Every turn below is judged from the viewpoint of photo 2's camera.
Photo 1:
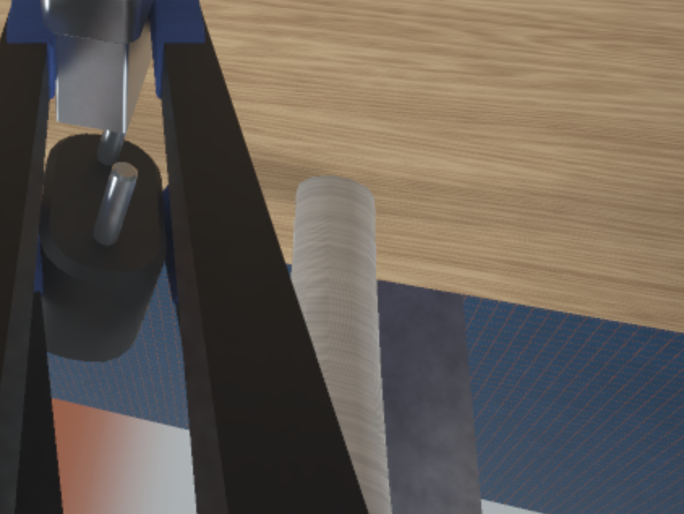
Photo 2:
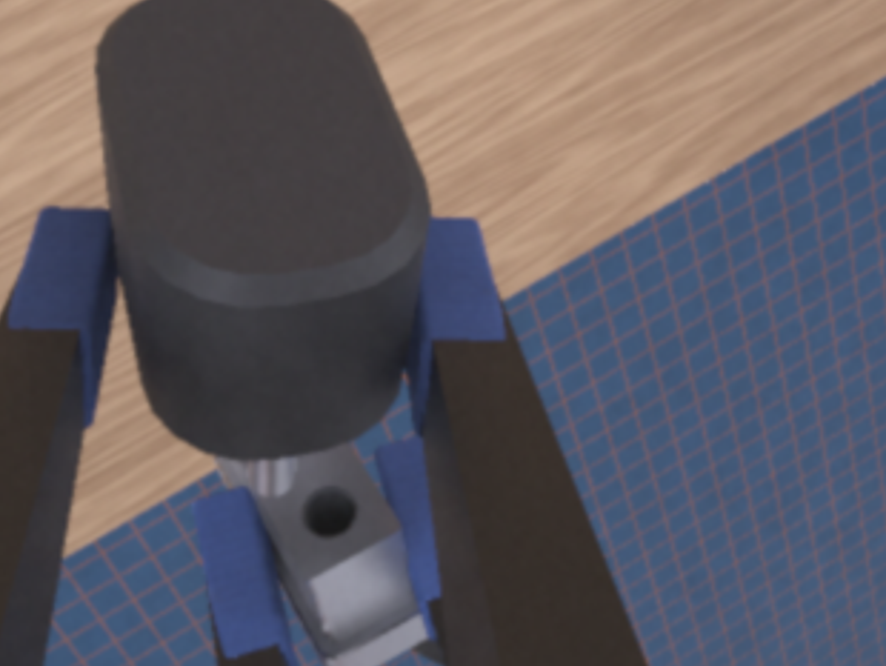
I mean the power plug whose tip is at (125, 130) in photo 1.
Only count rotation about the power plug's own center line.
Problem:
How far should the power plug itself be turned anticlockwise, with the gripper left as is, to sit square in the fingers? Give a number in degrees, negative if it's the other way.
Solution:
-14
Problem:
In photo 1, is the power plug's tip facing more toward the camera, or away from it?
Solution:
Toward
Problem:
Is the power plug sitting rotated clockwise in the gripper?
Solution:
No
